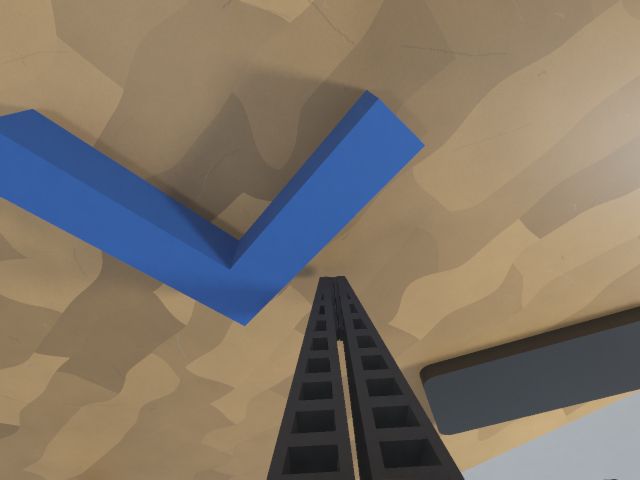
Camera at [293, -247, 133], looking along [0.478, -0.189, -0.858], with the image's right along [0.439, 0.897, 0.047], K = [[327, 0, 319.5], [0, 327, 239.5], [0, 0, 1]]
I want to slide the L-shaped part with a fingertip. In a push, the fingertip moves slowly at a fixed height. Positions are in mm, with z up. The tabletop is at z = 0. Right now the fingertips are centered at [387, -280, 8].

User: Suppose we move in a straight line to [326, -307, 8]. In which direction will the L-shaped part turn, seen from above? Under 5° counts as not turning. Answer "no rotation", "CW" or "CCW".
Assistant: no rotation

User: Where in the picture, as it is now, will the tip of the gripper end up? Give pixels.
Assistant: [208, 202]

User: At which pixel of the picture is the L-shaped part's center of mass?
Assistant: [221, 217]

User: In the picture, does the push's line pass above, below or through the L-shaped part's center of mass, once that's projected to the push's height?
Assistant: Through it
